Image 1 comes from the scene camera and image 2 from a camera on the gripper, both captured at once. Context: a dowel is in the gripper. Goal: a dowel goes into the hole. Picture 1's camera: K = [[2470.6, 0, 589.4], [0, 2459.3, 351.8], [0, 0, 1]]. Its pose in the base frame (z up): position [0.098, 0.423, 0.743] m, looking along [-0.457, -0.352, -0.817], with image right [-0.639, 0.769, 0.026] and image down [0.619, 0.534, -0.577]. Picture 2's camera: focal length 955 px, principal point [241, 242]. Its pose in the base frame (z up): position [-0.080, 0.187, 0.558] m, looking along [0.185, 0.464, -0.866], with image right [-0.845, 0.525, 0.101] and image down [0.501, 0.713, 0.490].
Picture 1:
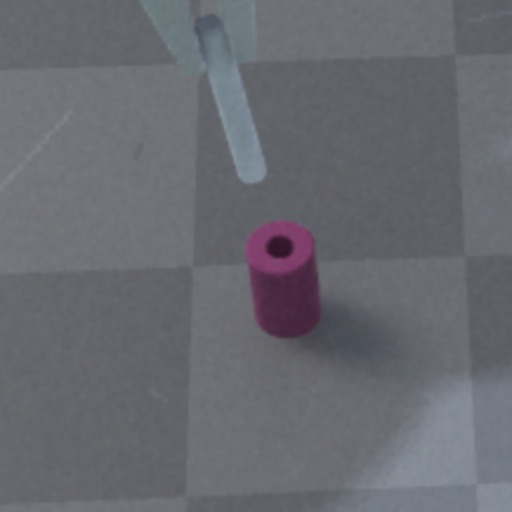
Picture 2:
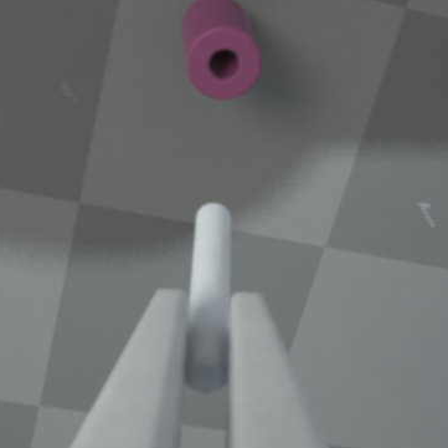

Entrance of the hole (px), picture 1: [280, 246]
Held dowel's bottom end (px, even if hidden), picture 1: [253, 174]
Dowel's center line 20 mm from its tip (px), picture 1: [227, 87]
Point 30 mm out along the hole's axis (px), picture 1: [265, 127]
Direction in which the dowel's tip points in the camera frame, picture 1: [0.07, 0.57, 0.82]
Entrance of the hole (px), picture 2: [224, 64]
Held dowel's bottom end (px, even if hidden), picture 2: [213, 216]
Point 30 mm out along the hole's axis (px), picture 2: [245, 146]
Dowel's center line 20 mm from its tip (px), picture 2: [209, 300]
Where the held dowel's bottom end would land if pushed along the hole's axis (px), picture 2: [198, 123]
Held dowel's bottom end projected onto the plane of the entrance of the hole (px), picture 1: [269, 295]
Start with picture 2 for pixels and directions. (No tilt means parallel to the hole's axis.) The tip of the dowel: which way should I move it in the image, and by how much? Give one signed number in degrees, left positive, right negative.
5.2°
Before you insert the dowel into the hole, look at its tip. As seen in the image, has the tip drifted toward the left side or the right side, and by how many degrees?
The right side, 5.2 degrees
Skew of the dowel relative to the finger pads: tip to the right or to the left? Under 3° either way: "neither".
neither
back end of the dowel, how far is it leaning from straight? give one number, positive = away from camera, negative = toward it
-2.3°
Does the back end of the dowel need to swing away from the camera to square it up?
Yes
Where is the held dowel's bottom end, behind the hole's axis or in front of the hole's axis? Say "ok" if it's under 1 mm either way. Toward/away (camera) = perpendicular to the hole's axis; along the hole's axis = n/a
Behind
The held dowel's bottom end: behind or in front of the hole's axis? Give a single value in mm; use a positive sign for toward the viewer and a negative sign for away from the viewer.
-8.3
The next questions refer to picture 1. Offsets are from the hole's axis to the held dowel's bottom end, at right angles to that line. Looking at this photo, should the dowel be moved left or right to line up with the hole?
It should be moved right.
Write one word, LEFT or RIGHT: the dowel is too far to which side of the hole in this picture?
LEFT
